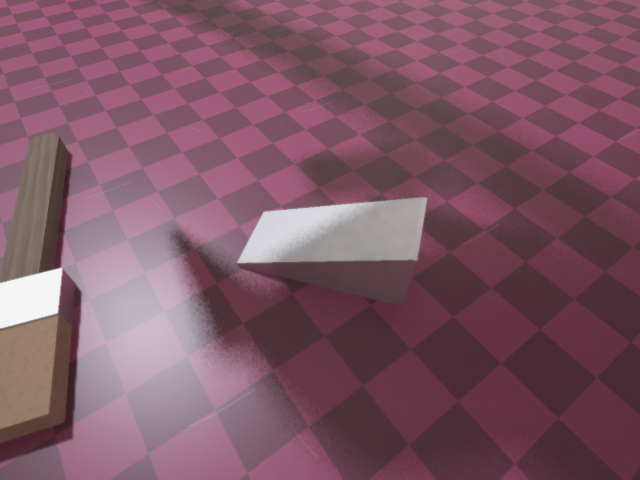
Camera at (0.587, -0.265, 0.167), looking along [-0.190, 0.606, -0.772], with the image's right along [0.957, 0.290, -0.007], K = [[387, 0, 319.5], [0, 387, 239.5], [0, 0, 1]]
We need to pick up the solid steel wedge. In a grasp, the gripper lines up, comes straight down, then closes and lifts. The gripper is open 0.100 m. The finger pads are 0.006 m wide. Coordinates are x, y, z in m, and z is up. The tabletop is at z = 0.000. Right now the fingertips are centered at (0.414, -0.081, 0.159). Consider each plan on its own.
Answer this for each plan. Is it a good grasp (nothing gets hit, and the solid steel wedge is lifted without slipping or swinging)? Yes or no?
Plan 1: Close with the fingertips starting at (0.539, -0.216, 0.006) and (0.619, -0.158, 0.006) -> No
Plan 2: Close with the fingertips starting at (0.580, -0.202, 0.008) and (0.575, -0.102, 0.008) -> Yes
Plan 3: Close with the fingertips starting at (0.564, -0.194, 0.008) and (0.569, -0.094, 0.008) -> Yes
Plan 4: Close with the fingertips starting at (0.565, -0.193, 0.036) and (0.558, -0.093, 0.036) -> No
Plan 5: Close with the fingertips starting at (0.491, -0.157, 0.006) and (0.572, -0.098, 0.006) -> No
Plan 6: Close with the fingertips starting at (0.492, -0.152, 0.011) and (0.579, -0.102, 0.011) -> No
